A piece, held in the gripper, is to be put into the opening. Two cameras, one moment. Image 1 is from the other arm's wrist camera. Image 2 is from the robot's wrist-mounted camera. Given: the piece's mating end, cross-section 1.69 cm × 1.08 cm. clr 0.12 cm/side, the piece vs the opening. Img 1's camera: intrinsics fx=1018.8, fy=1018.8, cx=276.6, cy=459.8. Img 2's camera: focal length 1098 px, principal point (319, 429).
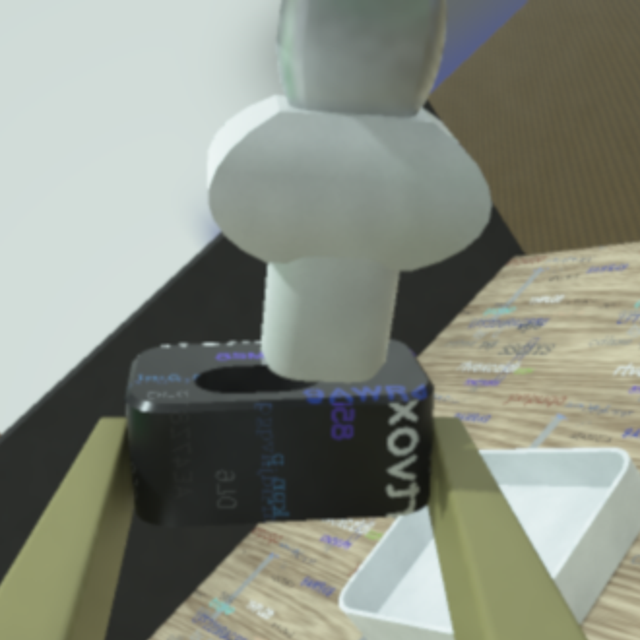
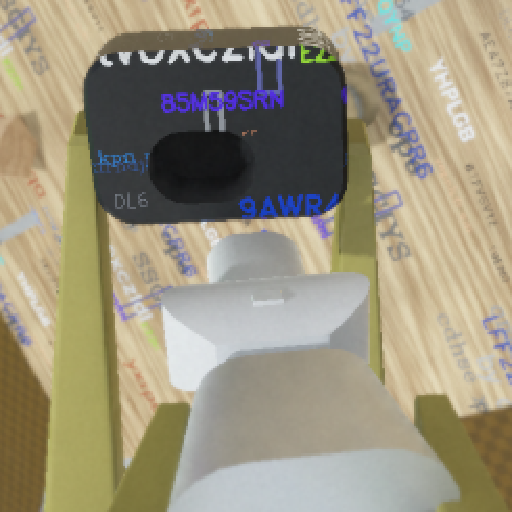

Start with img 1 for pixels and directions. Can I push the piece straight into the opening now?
No. Swing the piece's rear end 6° left and 8° to the far side, pivoting on its tip. Move the piece 0.0092 m left and 0.0141 m to the far side. Then guide it straight in.

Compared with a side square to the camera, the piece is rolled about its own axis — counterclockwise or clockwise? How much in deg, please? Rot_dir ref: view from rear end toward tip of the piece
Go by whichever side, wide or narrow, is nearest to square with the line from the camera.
counterclockwise, 9°
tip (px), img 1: (322, 365)
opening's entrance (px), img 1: (257, 378)
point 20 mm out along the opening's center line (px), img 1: (253, 245)
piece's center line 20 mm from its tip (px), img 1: (339, 221)
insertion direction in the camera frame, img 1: [0.02, 0.92, 0.40]
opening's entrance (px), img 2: (202, 167)
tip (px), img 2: (252, 256)
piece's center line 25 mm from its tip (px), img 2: (268, 331)
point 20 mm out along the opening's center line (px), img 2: (197, 203)
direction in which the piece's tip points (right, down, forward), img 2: [-0.15, -0.61, 0.78]
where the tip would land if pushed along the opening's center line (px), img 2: (252, 243)
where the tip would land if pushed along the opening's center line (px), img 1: (322, 410)

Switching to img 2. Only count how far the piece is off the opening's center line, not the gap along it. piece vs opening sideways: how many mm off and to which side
10.0 mm, right

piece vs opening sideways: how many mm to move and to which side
10.0 mm, left
